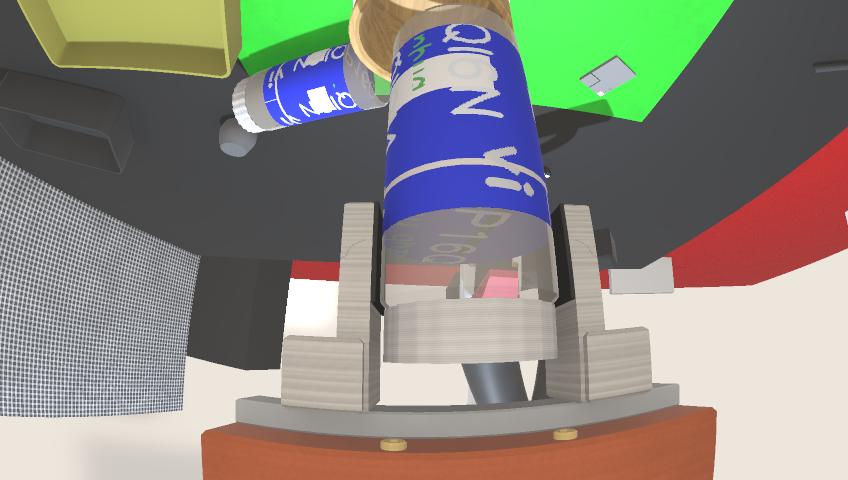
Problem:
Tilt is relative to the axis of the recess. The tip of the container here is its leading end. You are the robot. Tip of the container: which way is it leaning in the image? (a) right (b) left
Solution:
b
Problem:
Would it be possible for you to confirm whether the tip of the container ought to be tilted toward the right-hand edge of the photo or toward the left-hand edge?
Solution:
It ought to be tilted toward the right-hand edge.
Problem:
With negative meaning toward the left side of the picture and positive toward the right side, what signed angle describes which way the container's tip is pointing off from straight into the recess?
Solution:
-3°
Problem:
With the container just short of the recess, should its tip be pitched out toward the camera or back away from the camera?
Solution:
Out toward the camera
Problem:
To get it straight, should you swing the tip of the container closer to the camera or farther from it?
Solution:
closer
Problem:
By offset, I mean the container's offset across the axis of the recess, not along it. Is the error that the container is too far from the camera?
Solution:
Yes
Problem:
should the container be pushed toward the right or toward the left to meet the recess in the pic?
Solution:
toward the left
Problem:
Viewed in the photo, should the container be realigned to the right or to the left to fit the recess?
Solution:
Left
